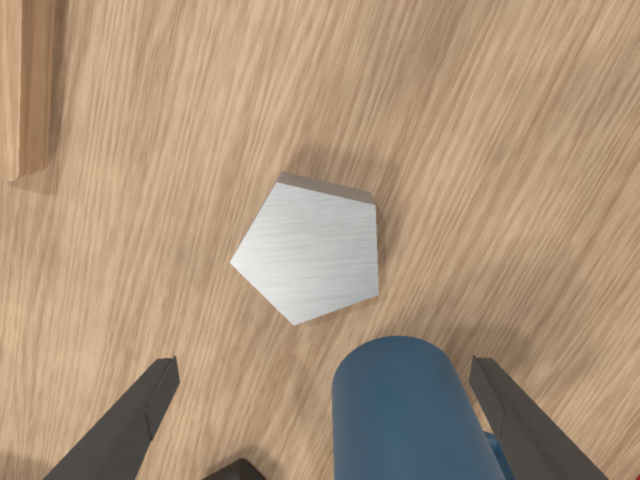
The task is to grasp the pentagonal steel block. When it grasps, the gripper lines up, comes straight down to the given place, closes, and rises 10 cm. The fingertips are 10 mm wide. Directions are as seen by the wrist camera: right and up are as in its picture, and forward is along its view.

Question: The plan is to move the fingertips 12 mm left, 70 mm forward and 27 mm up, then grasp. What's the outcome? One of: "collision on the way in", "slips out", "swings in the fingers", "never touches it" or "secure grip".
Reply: never touches it

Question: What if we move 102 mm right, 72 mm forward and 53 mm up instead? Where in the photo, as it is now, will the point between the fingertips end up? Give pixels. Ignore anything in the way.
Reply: [537, 211]

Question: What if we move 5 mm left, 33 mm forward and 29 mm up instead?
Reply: [309, 265]

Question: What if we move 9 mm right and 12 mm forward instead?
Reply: [350, 356]

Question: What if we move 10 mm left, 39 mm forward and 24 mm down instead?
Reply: [298, 398]
